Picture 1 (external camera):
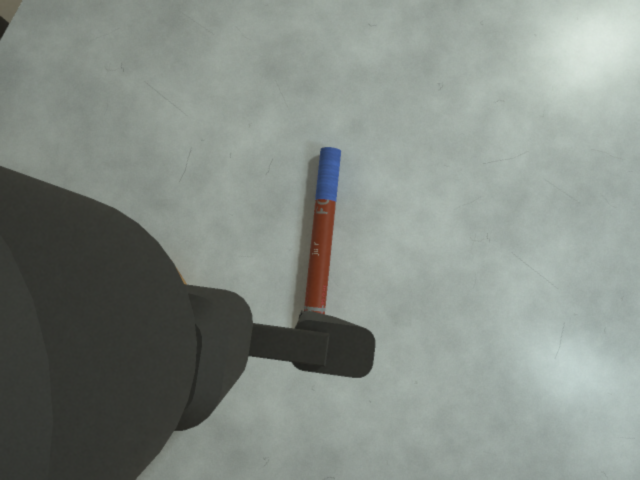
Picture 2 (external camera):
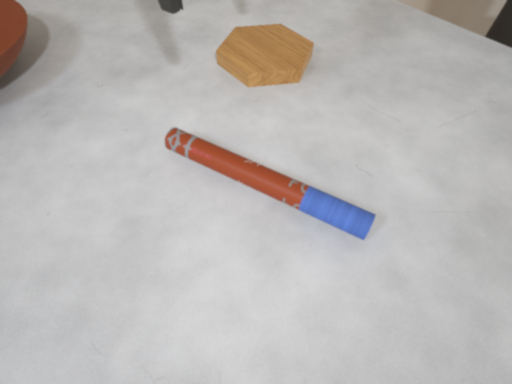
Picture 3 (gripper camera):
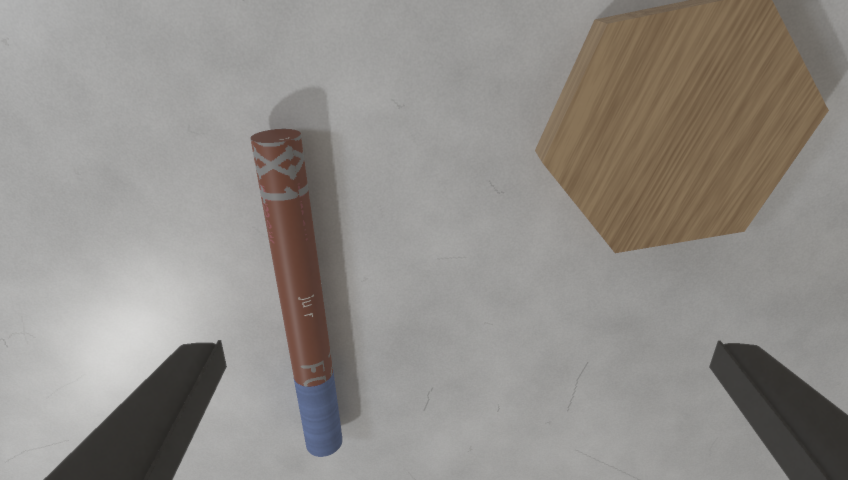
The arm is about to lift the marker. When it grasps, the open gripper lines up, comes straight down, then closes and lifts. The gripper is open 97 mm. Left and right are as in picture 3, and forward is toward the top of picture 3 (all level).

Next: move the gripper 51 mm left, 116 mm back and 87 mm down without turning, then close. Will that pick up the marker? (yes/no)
yes
